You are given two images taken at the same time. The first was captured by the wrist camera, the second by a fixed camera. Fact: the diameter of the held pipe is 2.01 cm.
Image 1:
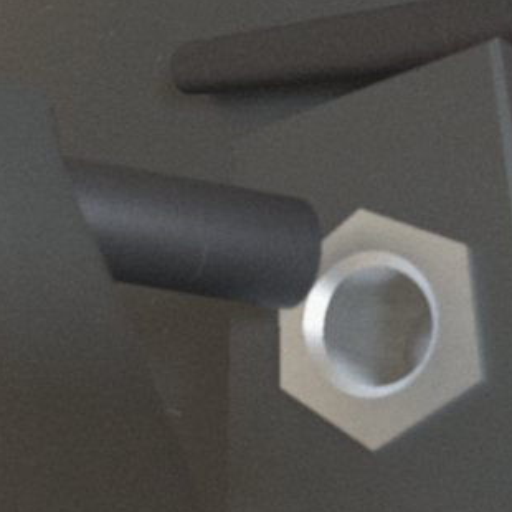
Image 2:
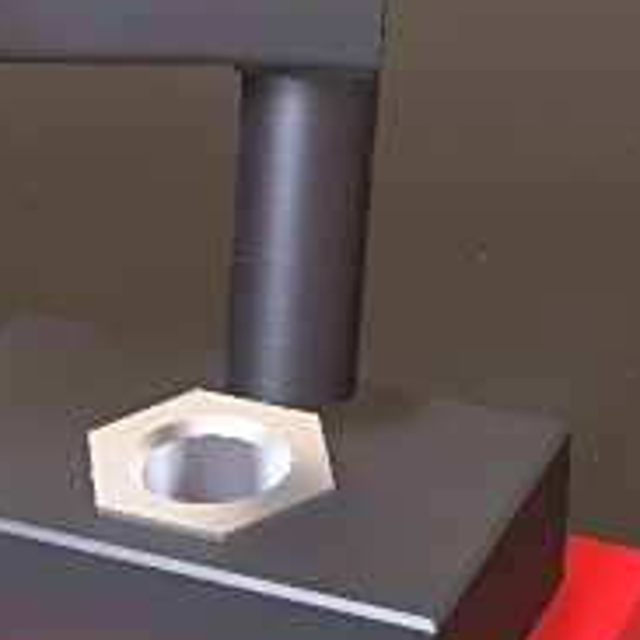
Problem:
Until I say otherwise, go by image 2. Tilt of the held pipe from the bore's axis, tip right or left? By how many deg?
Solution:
6° left

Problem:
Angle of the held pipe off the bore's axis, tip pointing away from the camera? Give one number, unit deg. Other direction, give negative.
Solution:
-19

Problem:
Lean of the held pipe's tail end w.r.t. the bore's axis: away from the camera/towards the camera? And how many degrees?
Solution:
19° away

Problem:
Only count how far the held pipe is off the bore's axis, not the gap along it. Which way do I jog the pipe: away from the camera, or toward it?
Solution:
toward

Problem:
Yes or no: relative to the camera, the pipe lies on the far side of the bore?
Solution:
Yes
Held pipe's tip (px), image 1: [288, 252]
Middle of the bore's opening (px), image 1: [366, 321]
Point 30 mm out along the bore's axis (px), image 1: [240, 273]
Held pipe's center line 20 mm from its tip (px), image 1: [183, 234]
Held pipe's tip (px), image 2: [288, 390]
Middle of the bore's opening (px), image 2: [209, 459]
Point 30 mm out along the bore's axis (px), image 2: [202, 285]
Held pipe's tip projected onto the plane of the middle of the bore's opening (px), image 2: [290, 450]
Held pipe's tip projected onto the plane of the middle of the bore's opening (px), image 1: [329, 269]
